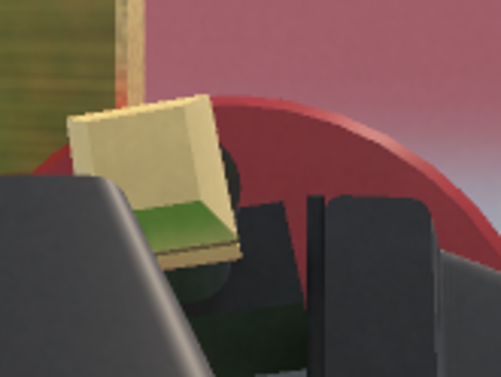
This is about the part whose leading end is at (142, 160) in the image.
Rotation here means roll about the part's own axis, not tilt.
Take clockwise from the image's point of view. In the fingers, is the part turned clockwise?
no
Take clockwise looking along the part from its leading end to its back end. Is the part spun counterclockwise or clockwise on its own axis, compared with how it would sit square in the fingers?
counterclockwise
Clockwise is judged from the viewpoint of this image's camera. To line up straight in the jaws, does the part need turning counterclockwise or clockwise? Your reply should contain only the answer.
clockwise
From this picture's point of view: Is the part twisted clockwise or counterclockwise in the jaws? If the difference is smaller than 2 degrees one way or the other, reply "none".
counterclockwise
